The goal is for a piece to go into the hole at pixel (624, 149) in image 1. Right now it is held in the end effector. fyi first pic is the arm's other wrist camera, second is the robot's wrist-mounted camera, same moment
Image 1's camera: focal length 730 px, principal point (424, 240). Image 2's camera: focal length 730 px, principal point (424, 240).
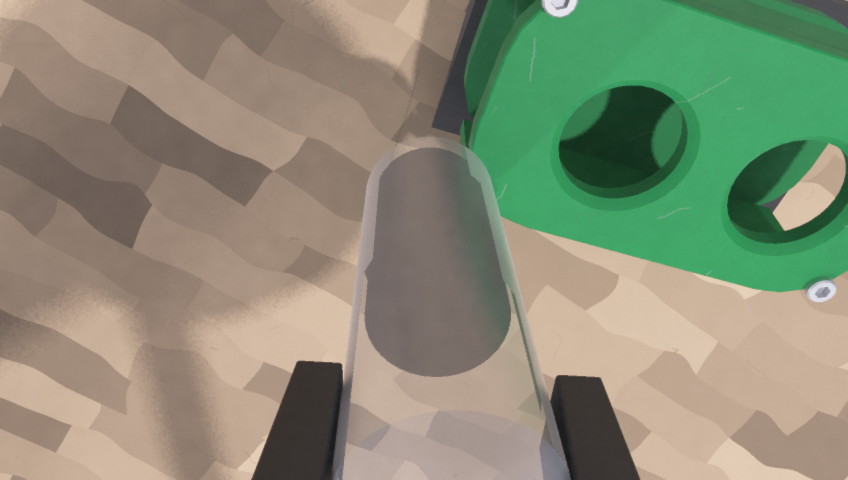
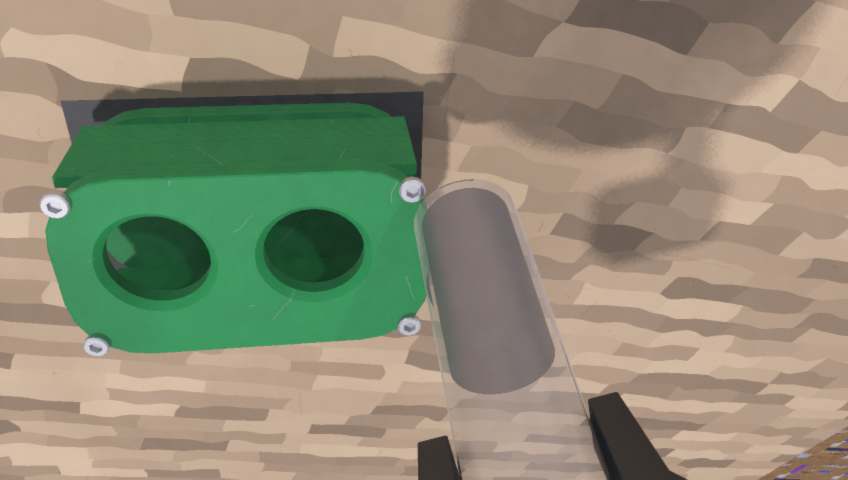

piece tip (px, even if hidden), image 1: (429, 194)
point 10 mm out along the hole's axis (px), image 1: (635, 173)
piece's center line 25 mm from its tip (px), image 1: (433, 254)
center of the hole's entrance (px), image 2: (314, 256)
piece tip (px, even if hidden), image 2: (464, 217)
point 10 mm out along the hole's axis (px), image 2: (314, 279)
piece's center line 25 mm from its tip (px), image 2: (484, 291)
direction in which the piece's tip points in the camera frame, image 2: [-0.13, -0.67, 0.73]
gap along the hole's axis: 10.7 mm
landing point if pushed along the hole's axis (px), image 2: (457, 195)
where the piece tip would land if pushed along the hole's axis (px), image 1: (429, 168)
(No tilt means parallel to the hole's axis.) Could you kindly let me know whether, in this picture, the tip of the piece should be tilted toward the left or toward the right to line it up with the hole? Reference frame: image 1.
The tip should be tilted toward the right.
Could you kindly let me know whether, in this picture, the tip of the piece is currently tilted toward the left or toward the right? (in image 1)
The tip is tilted toward the left.
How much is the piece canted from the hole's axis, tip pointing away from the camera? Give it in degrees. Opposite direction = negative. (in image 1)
7.4
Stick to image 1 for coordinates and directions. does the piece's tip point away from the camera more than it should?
yes
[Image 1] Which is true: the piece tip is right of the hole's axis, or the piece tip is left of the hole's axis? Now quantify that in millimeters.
40.4 mm left
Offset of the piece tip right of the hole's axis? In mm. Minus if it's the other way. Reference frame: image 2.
39.1
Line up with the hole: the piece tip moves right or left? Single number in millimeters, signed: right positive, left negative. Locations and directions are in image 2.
-39.1
